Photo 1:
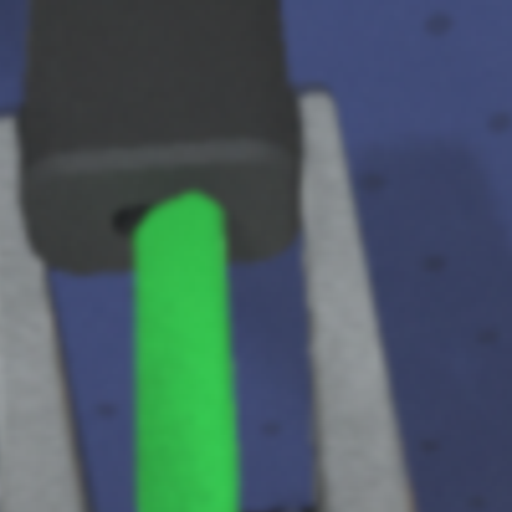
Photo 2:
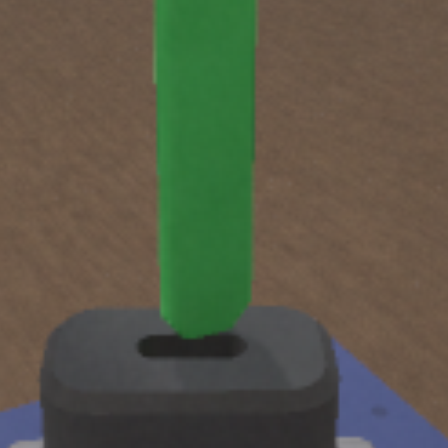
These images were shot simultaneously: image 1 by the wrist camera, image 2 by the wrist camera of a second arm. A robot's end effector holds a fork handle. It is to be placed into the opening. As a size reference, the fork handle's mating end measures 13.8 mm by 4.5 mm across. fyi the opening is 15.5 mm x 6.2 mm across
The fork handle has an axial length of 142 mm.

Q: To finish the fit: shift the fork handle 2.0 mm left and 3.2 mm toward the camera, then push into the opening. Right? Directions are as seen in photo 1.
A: Not yet. That move goes the wrong way. Turn the fork handle 24° clockwise, as seen from its rear end. Move the fork handle 2.0 mm left and 3.2 mm away from the camera. Then push it straight in.
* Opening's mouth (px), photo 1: [164, 219]
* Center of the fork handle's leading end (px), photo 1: [177, 206]
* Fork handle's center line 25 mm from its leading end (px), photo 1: [182, 333]
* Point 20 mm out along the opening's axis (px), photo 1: [167, 319]
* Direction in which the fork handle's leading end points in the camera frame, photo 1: [-0.06, -0.75, 0.66]
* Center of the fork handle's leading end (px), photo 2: [206, 329]
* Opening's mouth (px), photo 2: [191, 346]
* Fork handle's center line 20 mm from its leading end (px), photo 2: [206, 203]
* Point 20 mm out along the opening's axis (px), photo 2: [190, 219]
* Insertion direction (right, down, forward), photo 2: [0.01, 0.92, 0.38]
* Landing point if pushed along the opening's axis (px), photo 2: [206, 334]
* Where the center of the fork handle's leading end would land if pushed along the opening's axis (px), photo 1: [177, 203]
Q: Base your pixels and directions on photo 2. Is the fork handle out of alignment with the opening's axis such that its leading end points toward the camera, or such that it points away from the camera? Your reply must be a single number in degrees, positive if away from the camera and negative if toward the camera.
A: 0
